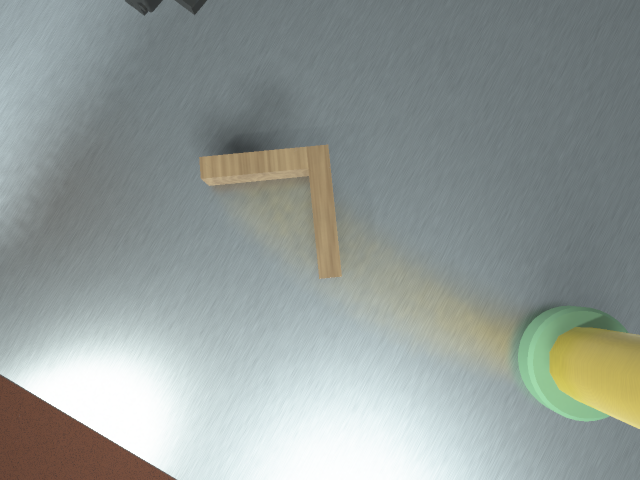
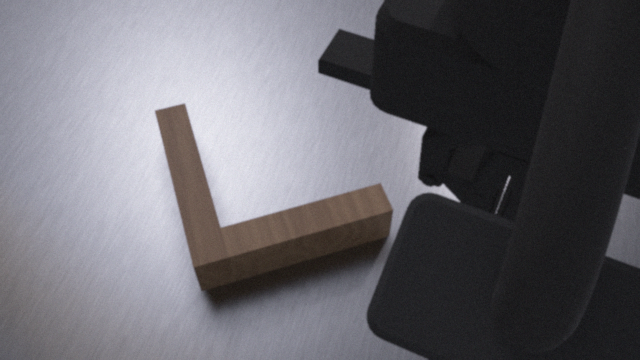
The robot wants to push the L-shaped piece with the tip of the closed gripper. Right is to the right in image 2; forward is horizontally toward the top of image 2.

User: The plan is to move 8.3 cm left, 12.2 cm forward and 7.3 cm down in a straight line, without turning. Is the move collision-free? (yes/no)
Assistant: yes
